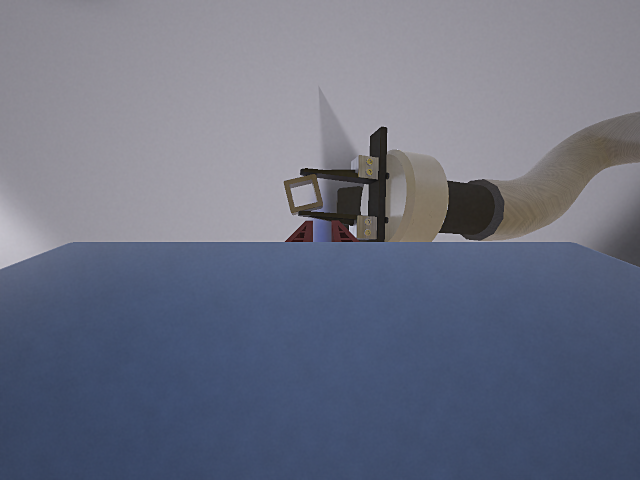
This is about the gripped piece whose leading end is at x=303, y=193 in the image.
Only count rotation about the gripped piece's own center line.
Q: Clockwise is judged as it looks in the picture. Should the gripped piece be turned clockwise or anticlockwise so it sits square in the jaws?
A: clockwise
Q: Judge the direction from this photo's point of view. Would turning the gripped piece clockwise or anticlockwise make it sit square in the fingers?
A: clockwise
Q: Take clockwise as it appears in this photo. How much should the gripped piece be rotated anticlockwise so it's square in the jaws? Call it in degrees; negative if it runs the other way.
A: -16
